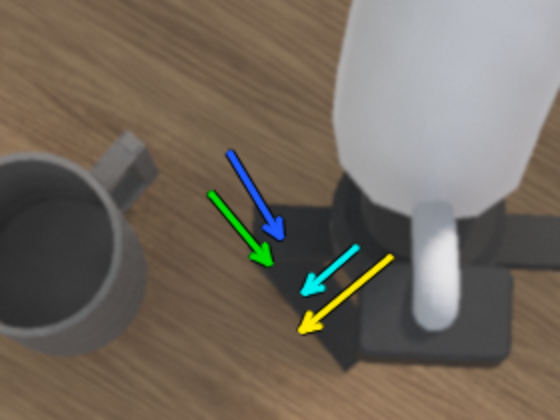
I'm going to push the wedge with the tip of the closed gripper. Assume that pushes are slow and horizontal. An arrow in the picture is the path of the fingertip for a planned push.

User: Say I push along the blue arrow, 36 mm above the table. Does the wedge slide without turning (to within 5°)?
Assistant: Yes
